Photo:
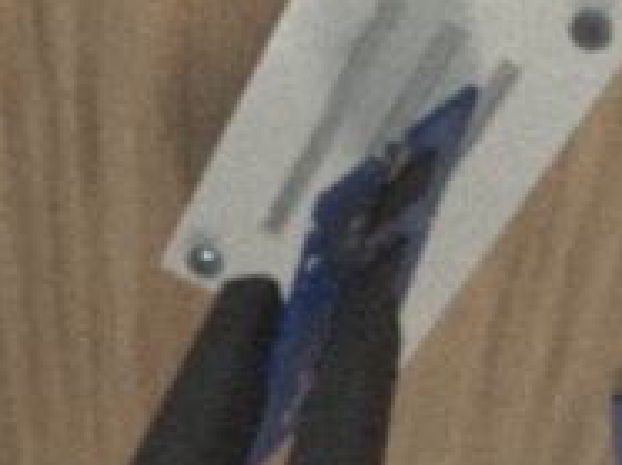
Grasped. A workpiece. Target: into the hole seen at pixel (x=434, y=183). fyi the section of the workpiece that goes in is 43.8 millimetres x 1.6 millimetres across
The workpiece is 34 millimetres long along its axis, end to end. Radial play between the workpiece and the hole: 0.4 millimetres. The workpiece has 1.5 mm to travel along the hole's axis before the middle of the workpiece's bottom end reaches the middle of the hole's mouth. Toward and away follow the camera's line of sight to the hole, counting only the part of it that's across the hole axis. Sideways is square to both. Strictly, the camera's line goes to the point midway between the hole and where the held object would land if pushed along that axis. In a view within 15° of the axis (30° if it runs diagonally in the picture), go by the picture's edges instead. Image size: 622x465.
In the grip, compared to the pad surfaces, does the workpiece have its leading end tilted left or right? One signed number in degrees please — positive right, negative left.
+19
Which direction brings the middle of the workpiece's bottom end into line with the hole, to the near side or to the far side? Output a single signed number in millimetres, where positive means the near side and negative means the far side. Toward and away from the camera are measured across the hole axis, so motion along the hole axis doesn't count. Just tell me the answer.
+4.4
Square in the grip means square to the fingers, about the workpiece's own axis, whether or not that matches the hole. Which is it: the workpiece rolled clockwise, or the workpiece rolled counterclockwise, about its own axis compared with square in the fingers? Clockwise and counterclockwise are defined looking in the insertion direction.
Clockwise
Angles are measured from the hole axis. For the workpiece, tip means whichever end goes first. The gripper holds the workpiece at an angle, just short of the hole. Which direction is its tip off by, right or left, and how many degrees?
Right, 16 degrees
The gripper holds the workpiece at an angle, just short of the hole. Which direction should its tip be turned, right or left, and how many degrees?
Left, 16 degrees
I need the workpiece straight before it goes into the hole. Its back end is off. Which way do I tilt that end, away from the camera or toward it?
Away from the camera.
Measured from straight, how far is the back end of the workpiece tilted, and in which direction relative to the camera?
2°, toward the camera
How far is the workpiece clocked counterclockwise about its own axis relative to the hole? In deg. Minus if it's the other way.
+11
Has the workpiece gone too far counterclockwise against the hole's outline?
Yes
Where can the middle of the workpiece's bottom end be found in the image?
[430, 216]
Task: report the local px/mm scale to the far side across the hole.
5.8
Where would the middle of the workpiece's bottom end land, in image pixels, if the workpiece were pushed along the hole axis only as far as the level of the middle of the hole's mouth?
[432, 210]
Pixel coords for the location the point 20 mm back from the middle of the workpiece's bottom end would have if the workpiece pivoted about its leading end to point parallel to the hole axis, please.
[388, 313]
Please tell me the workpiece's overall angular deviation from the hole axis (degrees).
16 degrees
